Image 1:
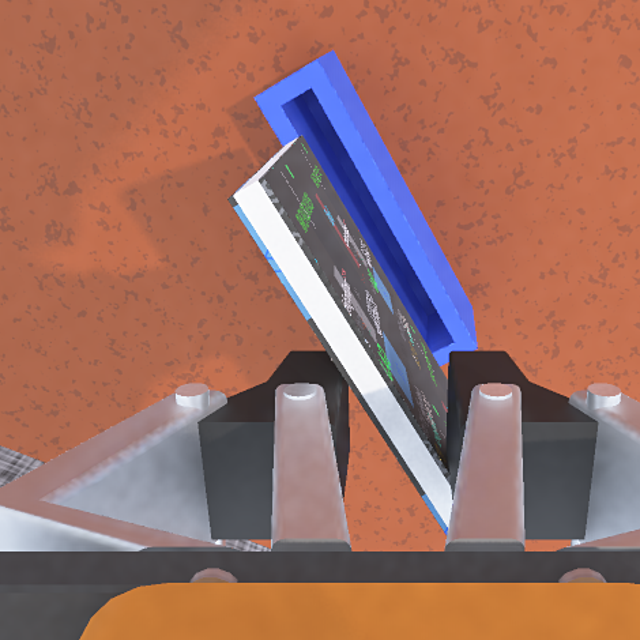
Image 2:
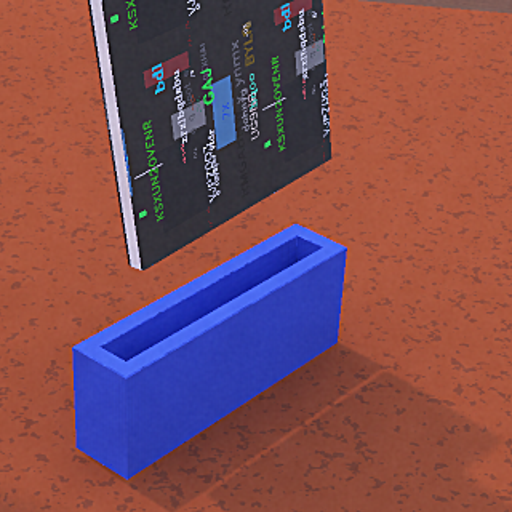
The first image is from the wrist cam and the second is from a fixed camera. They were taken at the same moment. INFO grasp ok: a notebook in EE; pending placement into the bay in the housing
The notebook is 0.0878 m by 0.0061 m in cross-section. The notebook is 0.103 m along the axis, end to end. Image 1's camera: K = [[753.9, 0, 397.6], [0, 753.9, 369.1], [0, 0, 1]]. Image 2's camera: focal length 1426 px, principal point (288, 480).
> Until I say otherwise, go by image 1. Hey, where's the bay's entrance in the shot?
(373, 232)
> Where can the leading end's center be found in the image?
(375, 278)
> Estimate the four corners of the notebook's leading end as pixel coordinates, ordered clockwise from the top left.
(282, 146), (302, 134), (456, 394), (439, 404)
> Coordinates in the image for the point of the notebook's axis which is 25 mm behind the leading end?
(379, 302)
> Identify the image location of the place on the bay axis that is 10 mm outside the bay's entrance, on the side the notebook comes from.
(371, 241)
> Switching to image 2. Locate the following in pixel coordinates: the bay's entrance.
(217, 293)
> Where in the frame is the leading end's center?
(235, 209)
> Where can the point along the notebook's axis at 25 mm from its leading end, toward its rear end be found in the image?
(227, 131)
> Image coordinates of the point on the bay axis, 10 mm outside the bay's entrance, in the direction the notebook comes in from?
(218, 266)
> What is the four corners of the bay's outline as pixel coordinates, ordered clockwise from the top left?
(100, 346), (298, 235), (322, 247), (126, 361)
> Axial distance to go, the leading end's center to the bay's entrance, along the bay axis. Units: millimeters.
27.8 mm
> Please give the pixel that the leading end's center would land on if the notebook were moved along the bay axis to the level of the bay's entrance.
(232, 287)
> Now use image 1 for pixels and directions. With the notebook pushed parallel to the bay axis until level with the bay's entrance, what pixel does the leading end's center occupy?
(381, 249)
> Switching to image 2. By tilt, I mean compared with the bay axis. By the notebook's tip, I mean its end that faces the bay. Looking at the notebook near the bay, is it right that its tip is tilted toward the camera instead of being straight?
Yes
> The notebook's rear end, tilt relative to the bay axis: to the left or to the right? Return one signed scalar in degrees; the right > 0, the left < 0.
-8
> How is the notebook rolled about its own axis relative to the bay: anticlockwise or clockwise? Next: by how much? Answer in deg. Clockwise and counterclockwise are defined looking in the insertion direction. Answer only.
anticlockwise, 1 deg
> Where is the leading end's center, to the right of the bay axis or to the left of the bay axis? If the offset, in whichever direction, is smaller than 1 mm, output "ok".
right
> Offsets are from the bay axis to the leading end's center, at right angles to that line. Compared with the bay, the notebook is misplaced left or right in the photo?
Right
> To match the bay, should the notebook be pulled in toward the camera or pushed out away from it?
Pulled in
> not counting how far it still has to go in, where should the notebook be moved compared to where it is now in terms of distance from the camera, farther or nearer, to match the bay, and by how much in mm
nearer, 4.4 mm
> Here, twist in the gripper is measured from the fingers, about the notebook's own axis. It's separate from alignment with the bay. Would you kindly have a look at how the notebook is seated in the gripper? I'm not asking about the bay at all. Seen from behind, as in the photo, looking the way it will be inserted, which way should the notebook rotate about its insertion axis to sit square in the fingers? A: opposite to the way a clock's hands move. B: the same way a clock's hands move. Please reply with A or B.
B
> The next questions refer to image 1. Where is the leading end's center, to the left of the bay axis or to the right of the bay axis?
right
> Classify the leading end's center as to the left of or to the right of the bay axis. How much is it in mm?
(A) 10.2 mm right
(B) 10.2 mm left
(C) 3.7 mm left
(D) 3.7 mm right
D
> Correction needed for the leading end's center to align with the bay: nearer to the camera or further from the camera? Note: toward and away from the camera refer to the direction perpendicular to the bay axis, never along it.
nearer
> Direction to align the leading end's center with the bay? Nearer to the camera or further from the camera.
nearer
